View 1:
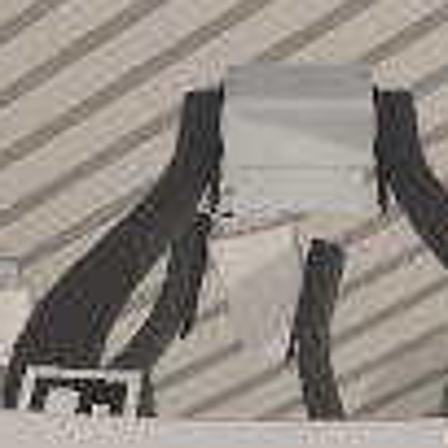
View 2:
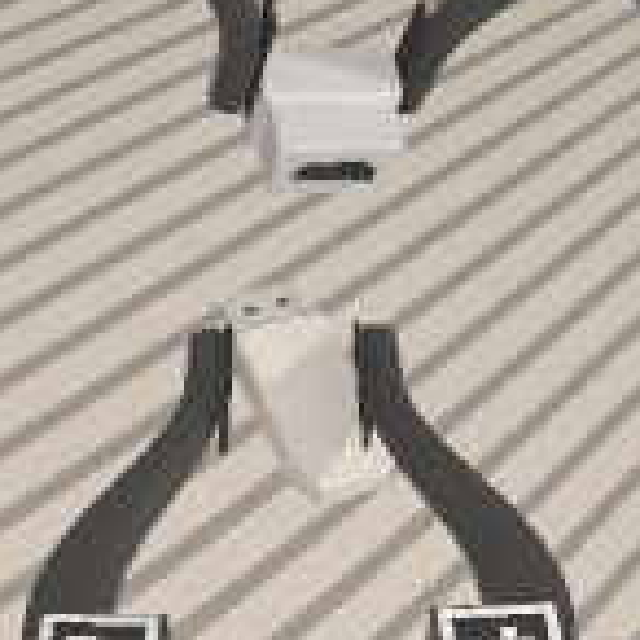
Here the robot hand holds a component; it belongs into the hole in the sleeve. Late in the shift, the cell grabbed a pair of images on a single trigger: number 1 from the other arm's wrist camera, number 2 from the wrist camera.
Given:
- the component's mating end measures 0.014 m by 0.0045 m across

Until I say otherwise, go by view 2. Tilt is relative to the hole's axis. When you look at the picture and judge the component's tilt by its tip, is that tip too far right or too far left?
The tip is too far left.
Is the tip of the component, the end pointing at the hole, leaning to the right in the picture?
No
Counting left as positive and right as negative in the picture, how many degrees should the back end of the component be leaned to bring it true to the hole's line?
16°
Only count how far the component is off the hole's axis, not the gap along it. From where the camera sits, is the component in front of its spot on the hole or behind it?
behind
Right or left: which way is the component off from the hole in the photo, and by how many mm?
Left, 18.1 mm
